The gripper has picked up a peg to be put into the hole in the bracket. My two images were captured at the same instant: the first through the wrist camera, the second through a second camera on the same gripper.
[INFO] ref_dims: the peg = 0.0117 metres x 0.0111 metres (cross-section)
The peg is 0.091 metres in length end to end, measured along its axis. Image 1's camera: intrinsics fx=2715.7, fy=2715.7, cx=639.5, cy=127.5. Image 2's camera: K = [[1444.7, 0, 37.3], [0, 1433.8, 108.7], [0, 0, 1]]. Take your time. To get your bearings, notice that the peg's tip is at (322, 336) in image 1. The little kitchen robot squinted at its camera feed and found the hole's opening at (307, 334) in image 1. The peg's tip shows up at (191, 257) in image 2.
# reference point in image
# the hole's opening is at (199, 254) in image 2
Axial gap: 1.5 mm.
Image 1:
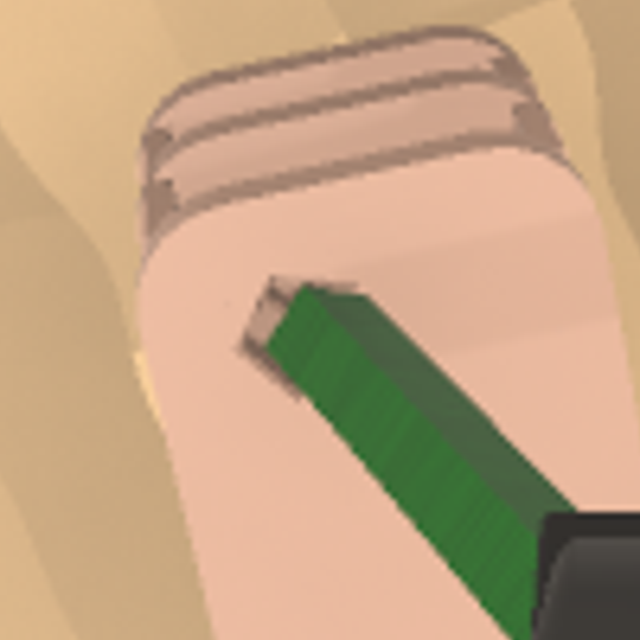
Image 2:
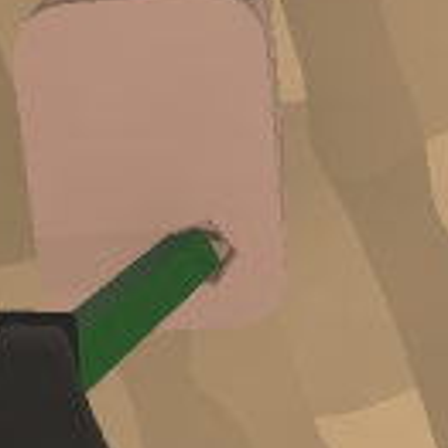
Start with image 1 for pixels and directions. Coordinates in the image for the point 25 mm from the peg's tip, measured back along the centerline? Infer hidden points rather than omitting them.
(409, 432)

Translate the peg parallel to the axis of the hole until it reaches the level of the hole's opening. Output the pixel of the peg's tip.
(321, 331)

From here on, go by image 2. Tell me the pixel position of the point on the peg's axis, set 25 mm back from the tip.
(144, 297)

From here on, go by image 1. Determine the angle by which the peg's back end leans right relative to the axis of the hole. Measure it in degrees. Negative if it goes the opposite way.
15

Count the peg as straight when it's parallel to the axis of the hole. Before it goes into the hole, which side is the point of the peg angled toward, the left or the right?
It's angled toward the left.

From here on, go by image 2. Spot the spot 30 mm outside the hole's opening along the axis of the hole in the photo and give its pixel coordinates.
(188, 314)

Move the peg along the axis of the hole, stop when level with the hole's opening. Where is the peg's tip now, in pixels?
(191, 254)

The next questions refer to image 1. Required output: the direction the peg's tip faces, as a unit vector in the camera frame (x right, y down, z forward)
[-0.42, -0.29, 0.86]

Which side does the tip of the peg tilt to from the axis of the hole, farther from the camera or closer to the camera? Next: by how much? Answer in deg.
3° closer

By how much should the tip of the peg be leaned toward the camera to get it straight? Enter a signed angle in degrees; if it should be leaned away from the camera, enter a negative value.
-3°

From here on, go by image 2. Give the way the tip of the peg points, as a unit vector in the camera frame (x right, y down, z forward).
[0.42, -0.19, 0.89]

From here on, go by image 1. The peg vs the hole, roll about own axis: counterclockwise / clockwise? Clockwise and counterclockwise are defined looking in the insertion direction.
Clockwise

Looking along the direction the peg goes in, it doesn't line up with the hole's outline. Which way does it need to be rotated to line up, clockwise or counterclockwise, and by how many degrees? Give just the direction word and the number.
counterclockwise 10

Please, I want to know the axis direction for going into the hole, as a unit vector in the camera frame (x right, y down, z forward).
[-0.17, -0.28, 0.94]
